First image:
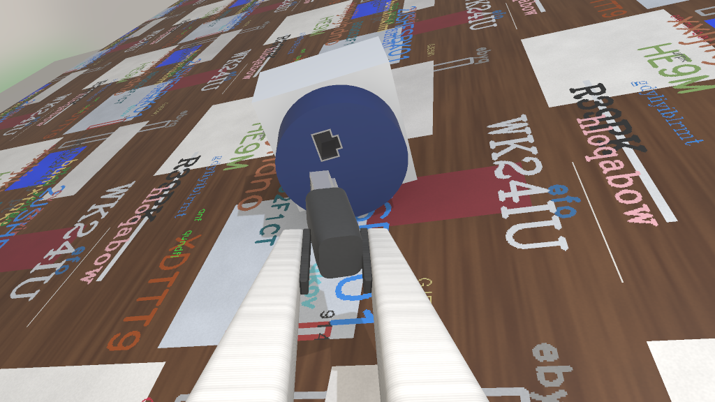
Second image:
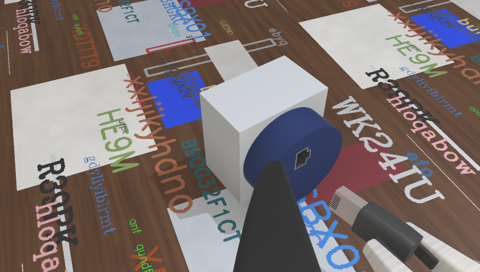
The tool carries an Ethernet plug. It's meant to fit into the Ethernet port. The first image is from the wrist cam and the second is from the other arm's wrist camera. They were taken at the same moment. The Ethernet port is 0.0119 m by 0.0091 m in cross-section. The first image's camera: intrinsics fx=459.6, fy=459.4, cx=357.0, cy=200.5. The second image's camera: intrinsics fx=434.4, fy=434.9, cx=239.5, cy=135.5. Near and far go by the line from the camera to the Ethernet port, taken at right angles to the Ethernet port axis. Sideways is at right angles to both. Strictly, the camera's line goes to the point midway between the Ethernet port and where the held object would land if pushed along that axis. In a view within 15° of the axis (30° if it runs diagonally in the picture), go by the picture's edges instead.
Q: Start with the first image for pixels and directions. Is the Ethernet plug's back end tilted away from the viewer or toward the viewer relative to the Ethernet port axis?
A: Toward

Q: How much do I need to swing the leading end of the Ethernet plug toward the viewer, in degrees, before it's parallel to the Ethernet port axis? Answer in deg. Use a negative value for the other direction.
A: 3

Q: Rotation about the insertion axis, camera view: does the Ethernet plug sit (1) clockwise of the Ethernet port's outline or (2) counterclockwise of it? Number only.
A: 1

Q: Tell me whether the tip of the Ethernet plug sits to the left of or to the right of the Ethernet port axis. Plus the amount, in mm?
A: 3 mm left

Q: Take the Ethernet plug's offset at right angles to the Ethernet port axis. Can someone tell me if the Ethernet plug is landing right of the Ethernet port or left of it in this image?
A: It's landing left of it.

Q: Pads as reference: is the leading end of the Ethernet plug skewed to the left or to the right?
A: Left

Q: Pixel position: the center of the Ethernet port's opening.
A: x=325, y=145

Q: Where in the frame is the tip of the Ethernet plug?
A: x=319, y=185

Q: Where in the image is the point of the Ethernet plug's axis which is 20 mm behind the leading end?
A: x=328, y=216

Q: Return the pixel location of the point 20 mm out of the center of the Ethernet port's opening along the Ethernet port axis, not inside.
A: x=327, y=171

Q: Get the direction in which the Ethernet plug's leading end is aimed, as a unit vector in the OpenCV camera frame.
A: [-0.22, -0.52, 0.83]

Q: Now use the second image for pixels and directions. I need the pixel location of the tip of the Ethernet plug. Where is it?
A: x=335, y=196

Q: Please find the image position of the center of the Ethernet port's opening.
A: x=301, y=158

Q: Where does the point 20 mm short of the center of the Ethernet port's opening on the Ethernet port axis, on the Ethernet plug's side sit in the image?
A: x=328, y=183

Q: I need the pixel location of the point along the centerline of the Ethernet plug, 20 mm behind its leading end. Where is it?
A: x=370, y=222

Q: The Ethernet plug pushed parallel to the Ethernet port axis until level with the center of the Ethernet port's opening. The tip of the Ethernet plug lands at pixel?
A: x=297, y=160

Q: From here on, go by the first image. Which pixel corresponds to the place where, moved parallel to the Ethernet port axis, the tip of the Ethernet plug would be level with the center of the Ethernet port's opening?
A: x=318, y=147

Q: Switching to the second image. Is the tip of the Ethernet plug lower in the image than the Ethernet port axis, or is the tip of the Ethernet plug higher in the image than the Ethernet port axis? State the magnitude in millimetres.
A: 2 mm lower

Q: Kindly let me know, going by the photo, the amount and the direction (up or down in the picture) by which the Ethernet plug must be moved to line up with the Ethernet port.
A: Up, 2 mm

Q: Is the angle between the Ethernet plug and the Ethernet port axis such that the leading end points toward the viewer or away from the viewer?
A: Toward
